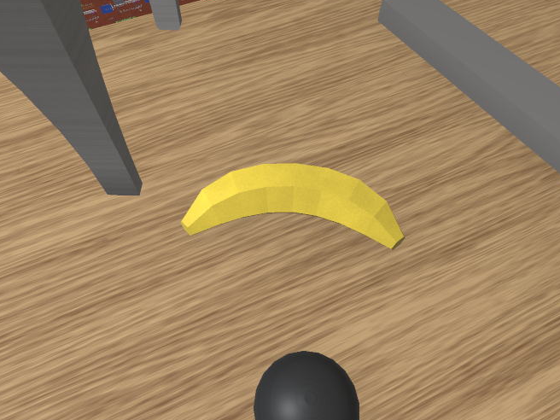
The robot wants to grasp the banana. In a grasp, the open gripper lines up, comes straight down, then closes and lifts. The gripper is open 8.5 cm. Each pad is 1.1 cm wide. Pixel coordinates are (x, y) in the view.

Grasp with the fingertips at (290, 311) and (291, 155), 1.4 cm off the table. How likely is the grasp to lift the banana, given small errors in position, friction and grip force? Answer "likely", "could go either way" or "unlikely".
could go either way
